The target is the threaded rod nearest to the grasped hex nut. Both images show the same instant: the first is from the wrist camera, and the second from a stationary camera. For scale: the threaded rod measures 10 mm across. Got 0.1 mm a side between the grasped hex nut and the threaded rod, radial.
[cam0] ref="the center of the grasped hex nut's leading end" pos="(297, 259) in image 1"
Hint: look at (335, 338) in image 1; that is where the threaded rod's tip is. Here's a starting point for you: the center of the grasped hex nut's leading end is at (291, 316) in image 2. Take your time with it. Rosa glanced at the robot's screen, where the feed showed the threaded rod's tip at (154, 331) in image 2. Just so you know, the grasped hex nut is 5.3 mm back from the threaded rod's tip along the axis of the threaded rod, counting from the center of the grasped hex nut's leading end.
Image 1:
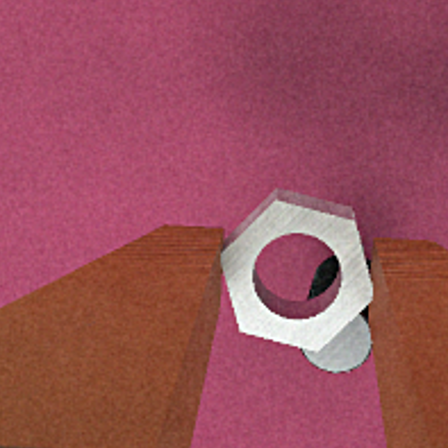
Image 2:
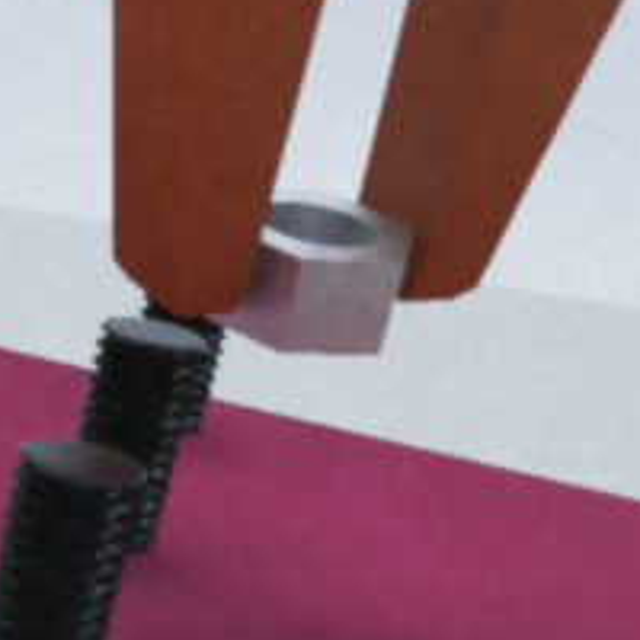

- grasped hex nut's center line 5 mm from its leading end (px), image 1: (297, 269)
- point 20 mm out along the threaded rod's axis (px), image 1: (319, 406)
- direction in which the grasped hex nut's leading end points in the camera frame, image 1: [0.05, -0.16, 0.99]
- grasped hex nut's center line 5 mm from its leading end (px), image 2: (305, 262)
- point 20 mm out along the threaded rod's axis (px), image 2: (208, 110)
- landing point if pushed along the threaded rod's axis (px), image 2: (275, 375)
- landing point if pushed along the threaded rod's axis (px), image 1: (302, 245)
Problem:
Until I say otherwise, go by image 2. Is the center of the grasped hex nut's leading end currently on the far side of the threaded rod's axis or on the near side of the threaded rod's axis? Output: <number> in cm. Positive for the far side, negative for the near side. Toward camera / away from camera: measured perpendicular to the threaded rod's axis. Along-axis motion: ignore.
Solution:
-0.63
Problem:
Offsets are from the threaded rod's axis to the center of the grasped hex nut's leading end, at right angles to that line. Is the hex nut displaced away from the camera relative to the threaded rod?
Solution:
No
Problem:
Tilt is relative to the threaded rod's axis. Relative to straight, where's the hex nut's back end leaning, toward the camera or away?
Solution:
It's leaning toward the camera.
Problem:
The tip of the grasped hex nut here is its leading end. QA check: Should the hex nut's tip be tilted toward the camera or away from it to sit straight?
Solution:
The tip should be tilted 8.9° toward the camera.
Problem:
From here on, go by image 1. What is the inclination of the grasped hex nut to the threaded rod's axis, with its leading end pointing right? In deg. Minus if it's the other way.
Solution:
-4.5
